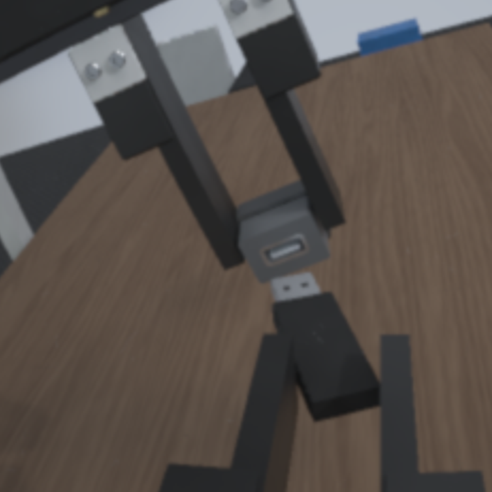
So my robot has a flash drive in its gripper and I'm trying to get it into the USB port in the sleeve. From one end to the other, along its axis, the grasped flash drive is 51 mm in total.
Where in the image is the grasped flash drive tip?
(291, 281)
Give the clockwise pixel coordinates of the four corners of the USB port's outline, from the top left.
(262, 251), (300, 236), (306, 249), (269, 263)
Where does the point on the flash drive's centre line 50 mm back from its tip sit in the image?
(346, 402)
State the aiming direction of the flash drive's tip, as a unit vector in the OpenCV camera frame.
[-0.34, -0.38, 0.86]
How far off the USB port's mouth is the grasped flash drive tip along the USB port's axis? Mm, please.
14 mm
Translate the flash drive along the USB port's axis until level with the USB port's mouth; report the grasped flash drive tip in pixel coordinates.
(289, 257)
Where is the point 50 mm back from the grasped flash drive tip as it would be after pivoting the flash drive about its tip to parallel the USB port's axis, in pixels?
(298, 399)
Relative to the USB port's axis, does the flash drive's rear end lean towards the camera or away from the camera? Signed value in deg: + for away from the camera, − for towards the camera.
3
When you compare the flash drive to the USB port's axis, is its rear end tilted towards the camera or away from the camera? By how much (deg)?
away, 3 deg
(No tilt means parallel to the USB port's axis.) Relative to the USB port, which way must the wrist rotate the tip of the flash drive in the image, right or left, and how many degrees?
Right, 13 degrees
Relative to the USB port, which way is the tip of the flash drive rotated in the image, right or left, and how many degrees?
Left, 13 degrees
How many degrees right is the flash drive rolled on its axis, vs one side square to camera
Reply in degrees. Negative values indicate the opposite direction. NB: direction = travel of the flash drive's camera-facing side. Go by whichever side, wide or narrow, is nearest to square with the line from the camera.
16
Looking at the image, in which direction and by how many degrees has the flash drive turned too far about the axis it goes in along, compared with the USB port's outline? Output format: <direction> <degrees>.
clockwise 21
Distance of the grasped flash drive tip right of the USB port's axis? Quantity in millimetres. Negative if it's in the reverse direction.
1
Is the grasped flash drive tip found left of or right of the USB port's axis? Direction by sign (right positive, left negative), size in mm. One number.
1
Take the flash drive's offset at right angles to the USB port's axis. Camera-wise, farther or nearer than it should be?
Farther
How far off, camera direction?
2 mm too far from the camera.
